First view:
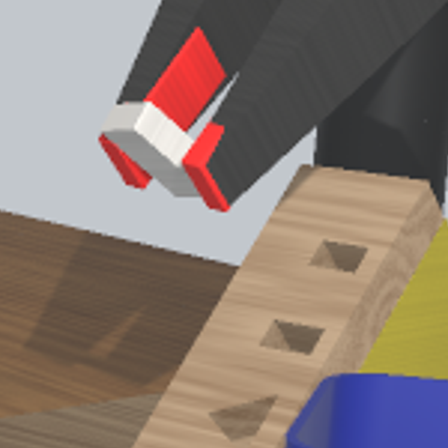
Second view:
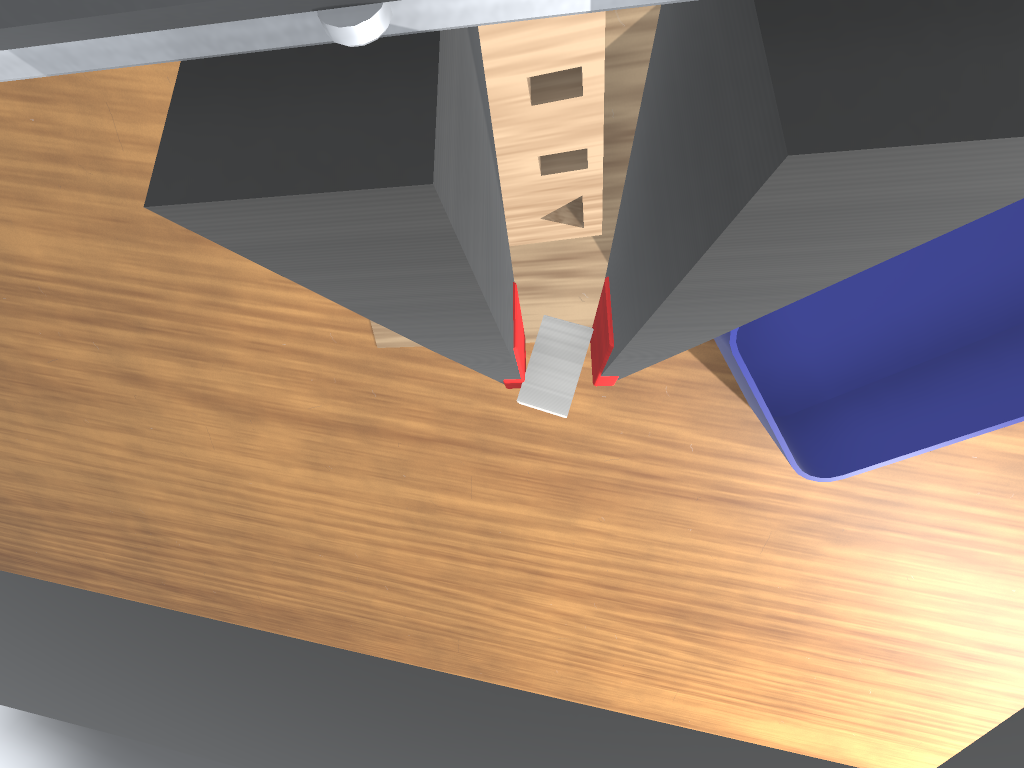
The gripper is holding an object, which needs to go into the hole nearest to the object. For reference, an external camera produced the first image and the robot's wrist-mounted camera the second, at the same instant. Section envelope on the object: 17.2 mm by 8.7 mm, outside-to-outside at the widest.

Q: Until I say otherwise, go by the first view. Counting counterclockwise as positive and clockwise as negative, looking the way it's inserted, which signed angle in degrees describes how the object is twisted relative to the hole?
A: -6.2°
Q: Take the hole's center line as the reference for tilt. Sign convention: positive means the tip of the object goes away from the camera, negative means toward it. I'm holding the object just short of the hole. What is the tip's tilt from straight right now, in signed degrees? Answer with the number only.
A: -11.2
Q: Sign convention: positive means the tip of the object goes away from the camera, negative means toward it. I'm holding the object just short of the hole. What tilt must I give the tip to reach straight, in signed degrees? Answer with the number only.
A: 11.2
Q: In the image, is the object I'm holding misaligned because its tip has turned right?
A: Yes
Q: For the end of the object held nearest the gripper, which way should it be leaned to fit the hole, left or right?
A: right
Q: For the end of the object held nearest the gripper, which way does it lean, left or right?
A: left
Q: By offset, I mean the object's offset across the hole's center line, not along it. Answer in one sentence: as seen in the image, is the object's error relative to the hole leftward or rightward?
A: Its error is leftward.
